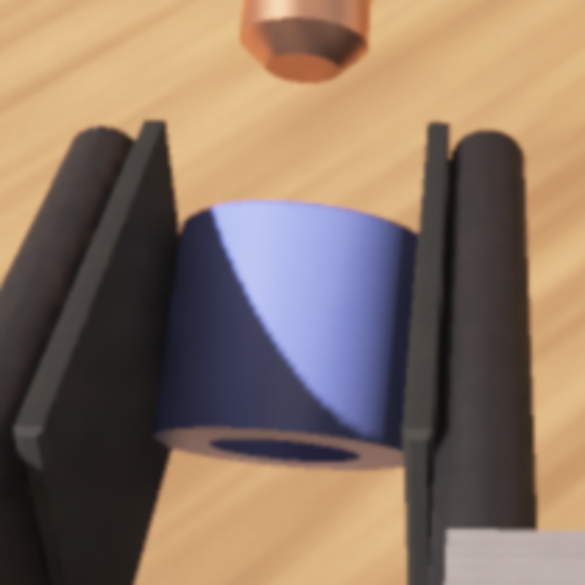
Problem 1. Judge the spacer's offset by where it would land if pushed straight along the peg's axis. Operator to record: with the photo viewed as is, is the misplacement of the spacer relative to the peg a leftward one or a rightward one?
Rightward

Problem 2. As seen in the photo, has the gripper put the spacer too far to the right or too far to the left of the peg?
It has put it too far to the right.

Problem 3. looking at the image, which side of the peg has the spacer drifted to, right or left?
right

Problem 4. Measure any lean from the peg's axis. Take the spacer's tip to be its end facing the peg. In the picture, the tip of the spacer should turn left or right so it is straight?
left

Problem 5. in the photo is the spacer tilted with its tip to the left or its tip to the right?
right

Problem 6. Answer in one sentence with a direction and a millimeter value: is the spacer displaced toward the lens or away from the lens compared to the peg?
It is displaced 4 mm away from the lens.

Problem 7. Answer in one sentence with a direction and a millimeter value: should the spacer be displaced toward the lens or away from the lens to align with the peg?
It should be displaced 4 mm toward the lens.
